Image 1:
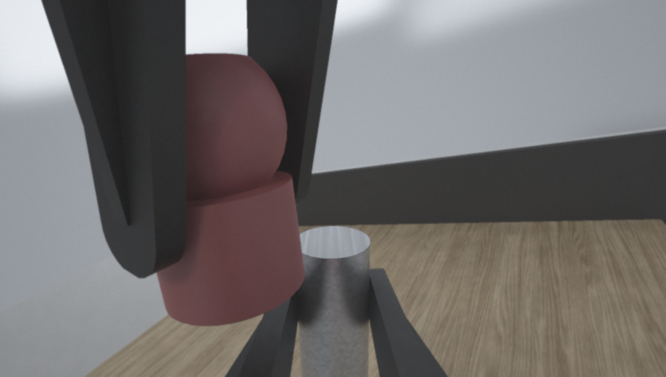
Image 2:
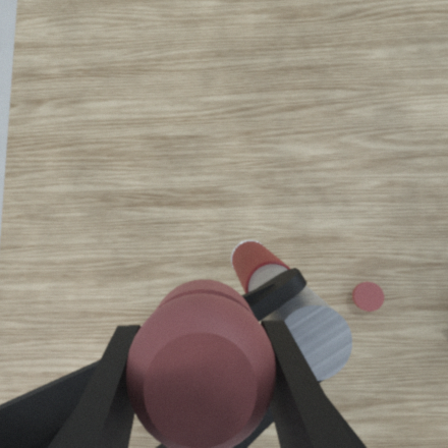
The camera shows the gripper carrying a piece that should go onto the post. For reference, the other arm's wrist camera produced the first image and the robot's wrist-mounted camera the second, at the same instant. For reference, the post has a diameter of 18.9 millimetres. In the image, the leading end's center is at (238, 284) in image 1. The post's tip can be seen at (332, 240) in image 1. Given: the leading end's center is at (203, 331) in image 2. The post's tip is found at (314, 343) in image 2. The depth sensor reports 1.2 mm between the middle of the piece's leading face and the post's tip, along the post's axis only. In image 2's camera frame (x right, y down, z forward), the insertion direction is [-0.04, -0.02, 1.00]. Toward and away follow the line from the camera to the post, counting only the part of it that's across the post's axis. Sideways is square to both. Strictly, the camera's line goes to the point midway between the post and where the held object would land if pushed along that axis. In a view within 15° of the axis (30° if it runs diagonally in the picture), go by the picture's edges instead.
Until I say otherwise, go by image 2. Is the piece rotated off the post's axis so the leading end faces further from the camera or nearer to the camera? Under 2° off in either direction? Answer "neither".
Further
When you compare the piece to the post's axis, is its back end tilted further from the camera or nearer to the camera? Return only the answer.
Nearer
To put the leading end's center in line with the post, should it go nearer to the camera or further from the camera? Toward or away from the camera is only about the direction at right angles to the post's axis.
Further
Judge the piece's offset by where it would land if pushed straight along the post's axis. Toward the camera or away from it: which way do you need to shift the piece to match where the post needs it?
Away
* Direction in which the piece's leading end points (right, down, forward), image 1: [0.10, 0.96, 0.25]
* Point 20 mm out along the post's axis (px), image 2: (340, 376)
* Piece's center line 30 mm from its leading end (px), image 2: (201, 370)
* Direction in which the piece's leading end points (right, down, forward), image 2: [-0.02, 0.06, 1.00]
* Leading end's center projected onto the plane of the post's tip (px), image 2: (203, 330)
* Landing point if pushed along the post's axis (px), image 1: (239, 290)
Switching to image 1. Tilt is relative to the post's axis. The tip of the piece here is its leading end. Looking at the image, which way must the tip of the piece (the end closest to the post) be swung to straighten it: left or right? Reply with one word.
left
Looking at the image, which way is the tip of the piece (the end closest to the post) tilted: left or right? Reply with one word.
right
